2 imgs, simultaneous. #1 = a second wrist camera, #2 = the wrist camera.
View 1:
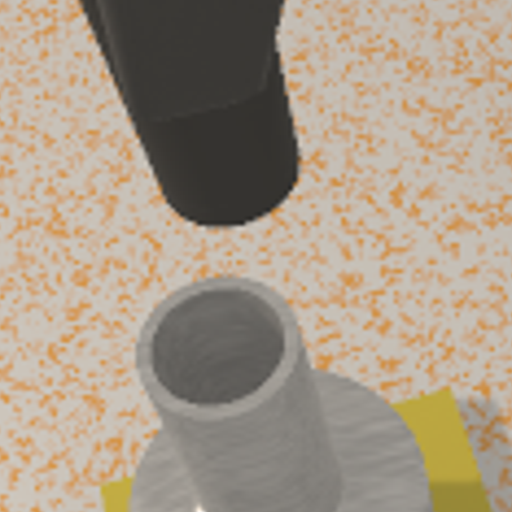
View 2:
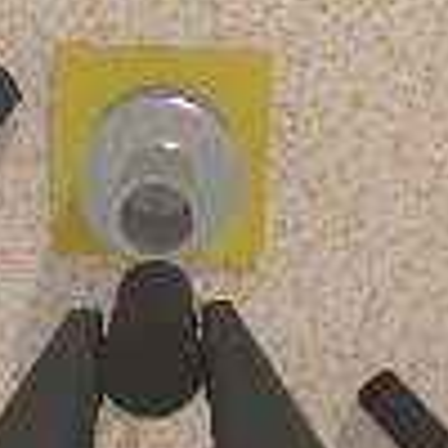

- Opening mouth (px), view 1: (217, 345)
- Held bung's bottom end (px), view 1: (230, 169)
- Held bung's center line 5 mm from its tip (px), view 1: (221, 141)
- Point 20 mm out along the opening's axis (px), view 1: (182, 257)
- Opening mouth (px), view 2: (156, 219)
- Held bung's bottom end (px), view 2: (155, 296)
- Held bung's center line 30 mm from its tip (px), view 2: (152, 349)
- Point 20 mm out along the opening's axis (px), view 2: (154, 241)
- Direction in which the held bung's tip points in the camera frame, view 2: [0.00, -0.20, 0.98]
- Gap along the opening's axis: 32 mm
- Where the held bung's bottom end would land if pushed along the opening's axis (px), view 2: (157, 253)
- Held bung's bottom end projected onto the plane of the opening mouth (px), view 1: (279, 324)

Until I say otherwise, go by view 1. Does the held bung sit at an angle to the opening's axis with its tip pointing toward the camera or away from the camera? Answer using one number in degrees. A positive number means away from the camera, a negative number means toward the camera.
0
